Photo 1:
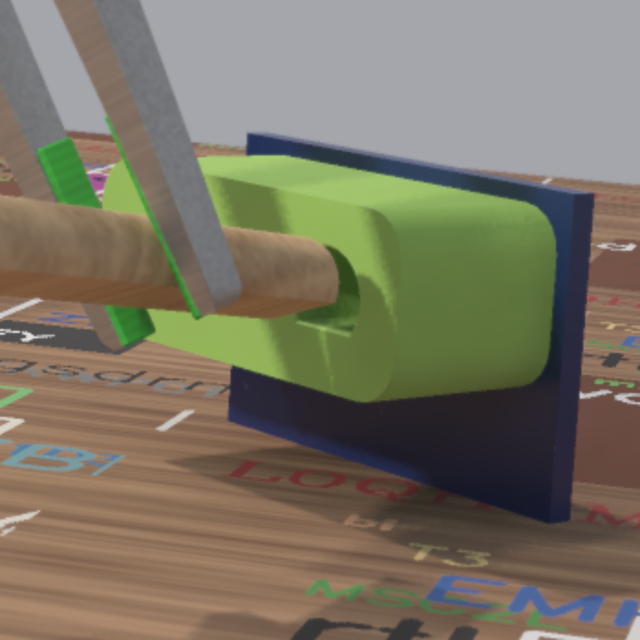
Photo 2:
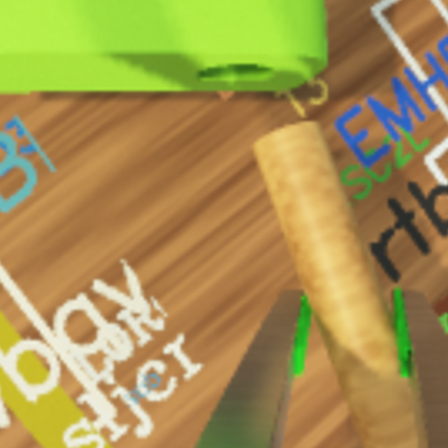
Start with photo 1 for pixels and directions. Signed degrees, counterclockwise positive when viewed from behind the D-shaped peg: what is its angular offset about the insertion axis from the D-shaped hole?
+22.1
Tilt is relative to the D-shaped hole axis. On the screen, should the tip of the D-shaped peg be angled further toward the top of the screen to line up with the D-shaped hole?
Yes
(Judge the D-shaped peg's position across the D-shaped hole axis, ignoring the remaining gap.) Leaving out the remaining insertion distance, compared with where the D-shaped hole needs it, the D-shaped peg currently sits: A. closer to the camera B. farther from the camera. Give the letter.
A
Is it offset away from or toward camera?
Toward
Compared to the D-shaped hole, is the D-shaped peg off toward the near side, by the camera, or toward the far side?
Toward the near side, 8.6 mm.
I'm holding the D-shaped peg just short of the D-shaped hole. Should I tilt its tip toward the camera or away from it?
Toward the camera.
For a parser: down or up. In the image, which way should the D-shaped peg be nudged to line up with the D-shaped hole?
down
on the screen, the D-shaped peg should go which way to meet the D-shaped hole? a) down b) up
a
